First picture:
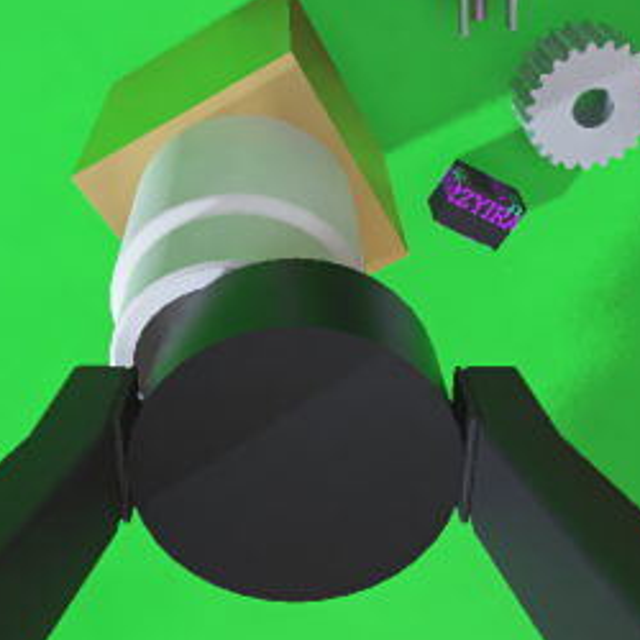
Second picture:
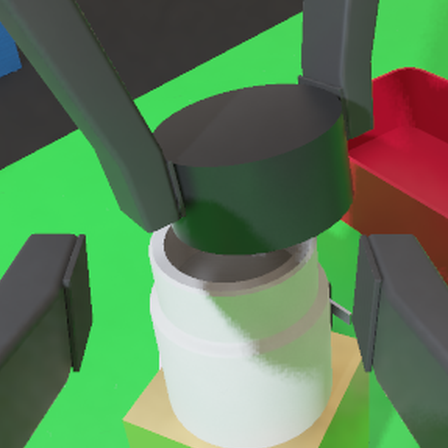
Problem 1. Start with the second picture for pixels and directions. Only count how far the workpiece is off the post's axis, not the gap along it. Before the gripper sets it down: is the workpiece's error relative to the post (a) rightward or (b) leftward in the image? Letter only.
a

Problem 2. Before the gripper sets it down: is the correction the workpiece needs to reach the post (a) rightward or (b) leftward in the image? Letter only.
b

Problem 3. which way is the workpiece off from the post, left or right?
right

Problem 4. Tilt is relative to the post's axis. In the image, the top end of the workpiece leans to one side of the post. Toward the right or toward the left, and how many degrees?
Toward the left, 5°

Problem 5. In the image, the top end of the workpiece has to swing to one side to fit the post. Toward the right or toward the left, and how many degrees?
Toward the right, 5°

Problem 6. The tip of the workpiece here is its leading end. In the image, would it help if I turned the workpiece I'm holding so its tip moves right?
No

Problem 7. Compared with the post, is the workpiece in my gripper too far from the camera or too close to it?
It's too far from the camera.

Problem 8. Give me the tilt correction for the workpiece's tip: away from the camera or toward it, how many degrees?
Away from the camera, 7°

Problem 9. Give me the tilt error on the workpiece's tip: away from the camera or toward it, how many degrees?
Toward the camera, 7°

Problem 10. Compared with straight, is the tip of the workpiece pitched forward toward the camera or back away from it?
The tip is pitched forward toward the camera.
